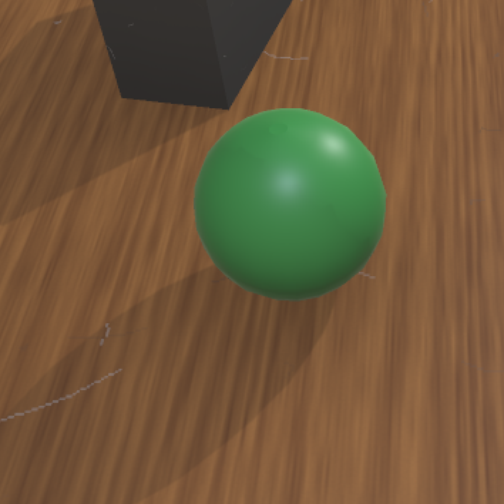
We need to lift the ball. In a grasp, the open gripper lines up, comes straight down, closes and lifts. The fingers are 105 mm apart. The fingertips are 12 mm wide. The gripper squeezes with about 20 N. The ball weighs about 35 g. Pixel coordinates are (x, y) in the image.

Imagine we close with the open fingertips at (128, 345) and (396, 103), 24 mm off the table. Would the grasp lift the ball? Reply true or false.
true
